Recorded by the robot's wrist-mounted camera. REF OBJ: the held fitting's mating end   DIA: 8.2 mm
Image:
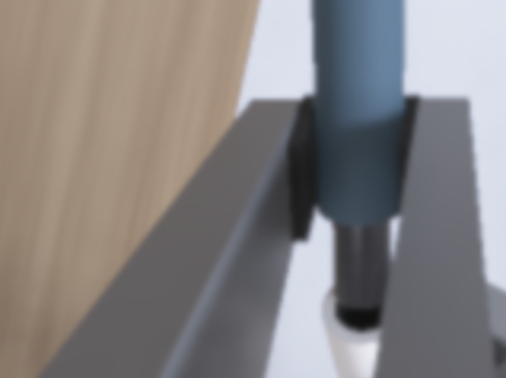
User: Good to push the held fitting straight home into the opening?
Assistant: No. Swing the held fitting's back end 11° left and 26° towards the camera, pivoting on its leading end. Then guide it straight in.
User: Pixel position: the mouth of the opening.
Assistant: (366, 305)
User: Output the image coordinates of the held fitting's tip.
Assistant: (362, 295)
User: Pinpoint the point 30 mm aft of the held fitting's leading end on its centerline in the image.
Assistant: (359, 90)
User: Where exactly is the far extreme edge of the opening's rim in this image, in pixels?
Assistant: (360, 279)
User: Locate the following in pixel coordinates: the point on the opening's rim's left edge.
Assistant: (333, 313)
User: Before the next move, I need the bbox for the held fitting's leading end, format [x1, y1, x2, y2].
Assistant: [334, 283, 389, 308]
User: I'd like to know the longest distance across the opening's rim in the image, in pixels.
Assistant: 66 px
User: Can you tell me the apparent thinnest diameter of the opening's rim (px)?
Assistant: 53 px
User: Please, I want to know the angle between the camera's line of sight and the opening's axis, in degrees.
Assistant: 37°
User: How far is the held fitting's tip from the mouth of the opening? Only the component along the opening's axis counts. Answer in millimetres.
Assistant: 2.0 mm
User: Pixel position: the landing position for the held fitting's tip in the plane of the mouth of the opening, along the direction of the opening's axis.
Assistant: (364, 304)
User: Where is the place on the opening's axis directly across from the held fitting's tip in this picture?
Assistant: (364, 296)
